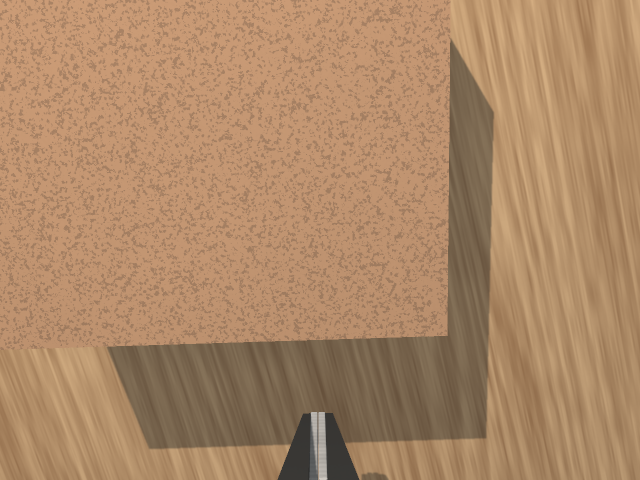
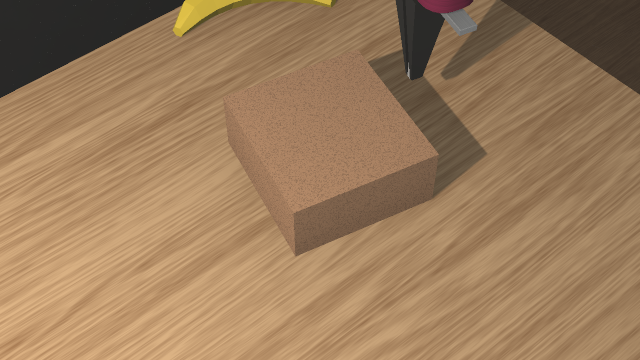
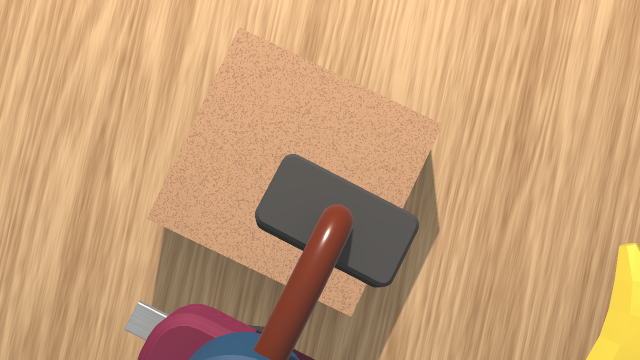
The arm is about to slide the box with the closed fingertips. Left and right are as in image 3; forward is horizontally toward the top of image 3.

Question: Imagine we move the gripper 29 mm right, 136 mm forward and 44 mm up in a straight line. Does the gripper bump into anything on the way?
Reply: Yes.
